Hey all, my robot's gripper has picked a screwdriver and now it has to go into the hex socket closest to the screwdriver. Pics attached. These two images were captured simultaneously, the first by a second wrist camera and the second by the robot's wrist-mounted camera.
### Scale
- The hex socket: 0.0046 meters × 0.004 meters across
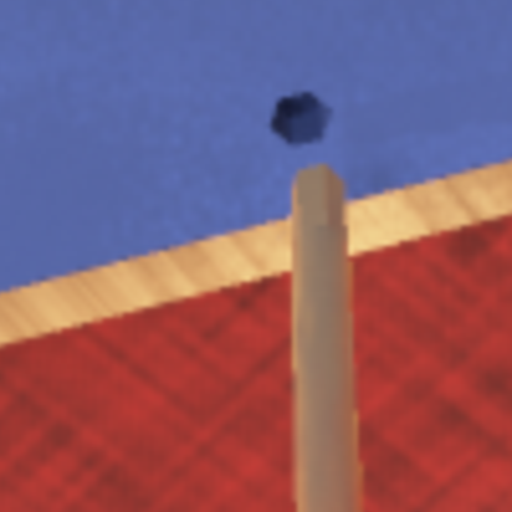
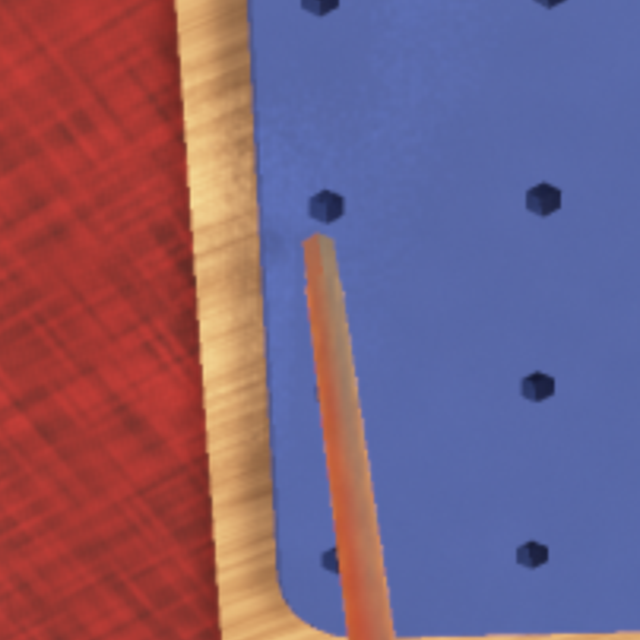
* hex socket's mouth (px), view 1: [300, 119]
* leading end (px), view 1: [317, 186]
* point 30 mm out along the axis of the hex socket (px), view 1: [328, 334]
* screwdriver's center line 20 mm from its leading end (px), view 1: [322, 321]
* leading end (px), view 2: [318, 247]
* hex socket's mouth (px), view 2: [326, 206]
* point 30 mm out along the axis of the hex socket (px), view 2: [328, 344]
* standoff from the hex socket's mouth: 9 mm
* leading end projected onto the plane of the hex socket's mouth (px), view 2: [318, 210]
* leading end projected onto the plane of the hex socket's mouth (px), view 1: [309, 129]
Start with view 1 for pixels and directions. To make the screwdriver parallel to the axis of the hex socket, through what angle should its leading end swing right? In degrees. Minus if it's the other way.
-2
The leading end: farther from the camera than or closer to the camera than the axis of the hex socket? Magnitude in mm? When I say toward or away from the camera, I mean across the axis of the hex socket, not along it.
1 mm farther
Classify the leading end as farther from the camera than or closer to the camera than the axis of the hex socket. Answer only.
farther
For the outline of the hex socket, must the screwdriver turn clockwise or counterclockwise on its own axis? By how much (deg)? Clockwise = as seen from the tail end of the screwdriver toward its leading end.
1° clockwise
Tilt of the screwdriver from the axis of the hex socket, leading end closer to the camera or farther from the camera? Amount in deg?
3° farther
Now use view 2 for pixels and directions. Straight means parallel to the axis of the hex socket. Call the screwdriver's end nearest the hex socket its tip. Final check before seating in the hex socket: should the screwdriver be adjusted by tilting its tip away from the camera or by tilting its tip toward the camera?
It should be adjusted by tilting its tip 2° toward the camera.
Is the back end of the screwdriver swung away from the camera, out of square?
No
